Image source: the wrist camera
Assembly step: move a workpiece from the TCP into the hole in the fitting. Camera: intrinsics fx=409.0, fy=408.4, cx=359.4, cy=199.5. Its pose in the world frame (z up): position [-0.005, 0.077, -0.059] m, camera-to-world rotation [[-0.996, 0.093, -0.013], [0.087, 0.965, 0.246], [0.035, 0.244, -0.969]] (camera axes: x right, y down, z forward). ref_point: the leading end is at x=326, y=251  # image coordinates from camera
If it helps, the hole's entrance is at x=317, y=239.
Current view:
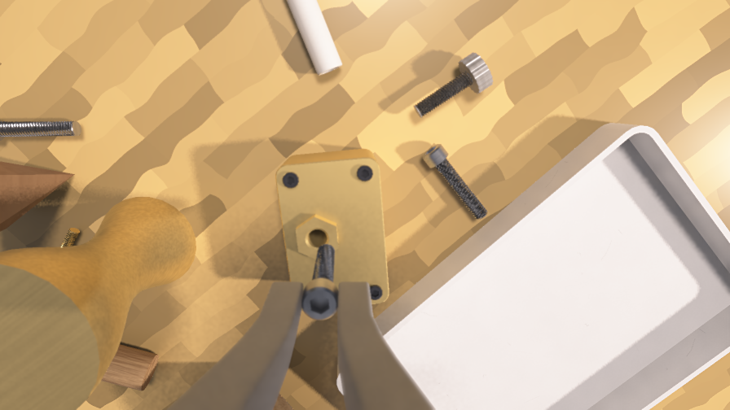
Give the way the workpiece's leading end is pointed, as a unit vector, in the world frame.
[0.00, 0.00, -1.00]

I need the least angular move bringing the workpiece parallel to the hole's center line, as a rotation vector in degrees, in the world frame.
[0, 0, 0]

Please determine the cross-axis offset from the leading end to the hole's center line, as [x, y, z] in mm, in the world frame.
[3.7, -0.7, 0.0]
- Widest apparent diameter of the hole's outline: 20 px
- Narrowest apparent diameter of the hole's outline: 18 px
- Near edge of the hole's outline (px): x=318, y=230
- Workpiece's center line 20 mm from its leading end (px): x=323, y=277
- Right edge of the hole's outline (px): x=326, y=240
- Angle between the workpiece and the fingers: 0°
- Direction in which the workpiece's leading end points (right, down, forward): [-0.04, -0.24, 0.97]
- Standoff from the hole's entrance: 11.7 mm
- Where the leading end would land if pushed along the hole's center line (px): x=327, y=240
